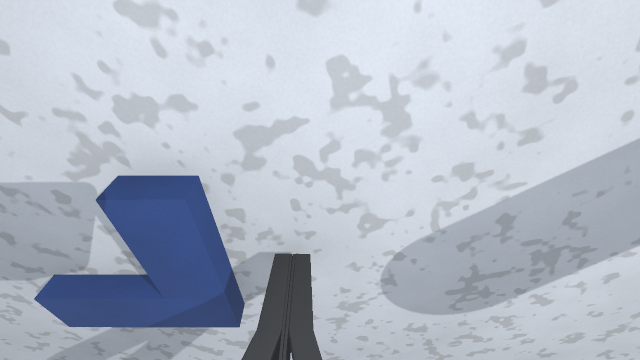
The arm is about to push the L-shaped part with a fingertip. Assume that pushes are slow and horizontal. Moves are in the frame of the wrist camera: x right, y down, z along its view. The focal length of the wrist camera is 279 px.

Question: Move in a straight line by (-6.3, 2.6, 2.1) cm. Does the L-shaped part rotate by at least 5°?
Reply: Yes

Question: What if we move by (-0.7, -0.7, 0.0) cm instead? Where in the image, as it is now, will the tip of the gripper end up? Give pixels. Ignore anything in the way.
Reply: (277, 250)

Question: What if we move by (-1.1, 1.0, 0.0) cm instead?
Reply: (266, 289)

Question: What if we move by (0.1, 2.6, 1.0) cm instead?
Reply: (297, 316)
